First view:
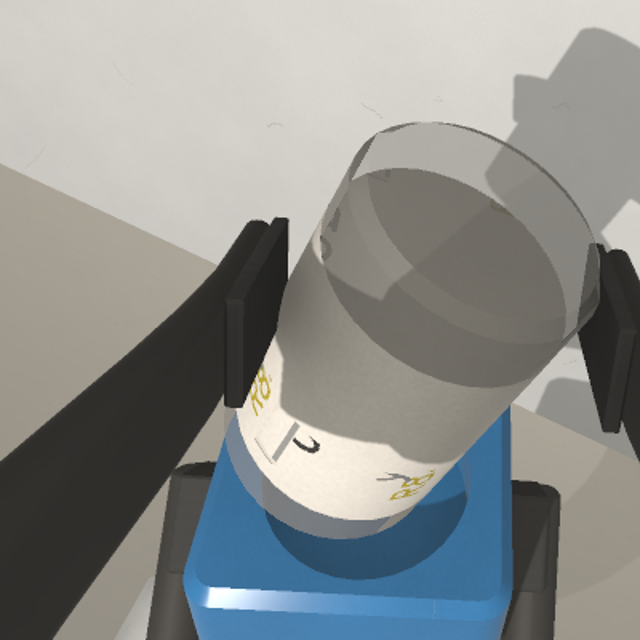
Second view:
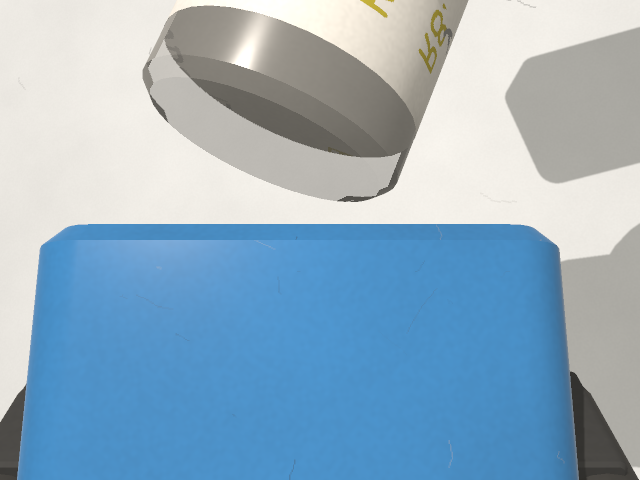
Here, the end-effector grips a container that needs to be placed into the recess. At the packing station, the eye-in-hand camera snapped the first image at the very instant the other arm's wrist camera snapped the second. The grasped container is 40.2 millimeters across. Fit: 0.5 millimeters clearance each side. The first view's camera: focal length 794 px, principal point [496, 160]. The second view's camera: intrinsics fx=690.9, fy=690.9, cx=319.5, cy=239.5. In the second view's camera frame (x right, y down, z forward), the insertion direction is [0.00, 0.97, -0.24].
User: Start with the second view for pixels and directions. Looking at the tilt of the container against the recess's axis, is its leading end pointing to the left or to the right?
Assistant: Left
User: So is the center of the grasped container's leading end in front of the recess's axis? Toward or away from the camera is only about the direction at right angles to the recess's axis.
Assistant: Yes
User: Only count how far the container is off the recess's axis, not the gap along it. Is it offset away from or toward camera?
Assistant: Toward
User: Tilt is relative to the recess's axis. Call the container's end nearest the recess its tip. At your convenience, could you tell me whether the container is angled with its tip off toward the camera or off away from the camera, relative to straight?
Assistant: Away
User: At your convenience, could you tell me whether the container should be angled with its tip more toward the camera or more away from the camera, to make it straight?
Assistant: Toward
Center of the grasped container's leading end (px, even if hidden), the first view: [332, 432]
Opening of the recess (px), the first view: [368, 473]
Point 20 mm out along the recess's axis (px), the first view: [369, 415]
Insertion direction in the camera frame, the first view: [-0.11, 0.78, 0.62]
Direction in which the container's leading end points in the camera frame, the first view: [-0.47, 0.68, 0.56]
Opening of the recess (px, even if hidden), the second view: [308, 265]
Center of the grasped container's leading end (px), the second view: [264, 146]
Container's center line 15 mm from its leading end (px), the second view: [302, 60]
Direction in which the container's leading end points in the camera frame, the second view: [-0.37, 0.91, -0.21]
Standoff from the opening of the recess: 17.4 mm
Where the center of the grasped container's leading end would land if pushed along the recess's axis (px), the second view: [262, 262]
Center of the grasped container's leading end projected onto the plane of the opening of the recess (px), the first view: [333, 482]
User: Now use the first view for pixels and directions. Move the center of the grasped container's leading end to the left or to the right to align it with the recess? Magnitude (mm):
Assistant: 6.8 mm right
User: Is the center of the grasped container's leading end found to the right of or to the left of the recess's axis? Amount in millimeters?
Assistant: 6.8 mm left
